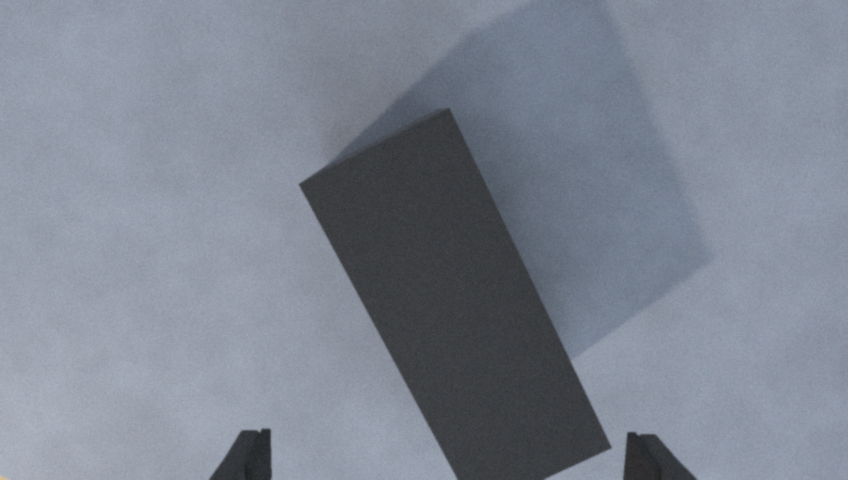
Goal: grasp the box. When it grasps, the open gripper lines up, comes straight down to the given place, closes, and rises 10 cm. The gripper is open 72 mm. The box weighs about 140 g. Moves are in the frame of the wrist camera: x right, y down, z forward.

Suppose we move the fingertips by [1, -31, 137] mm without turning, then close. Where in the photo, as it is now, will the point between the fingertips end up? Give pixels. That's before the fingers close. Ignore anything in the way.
[437, 270]

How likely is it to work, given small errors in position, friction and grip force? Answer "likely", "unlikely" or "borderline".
borderline
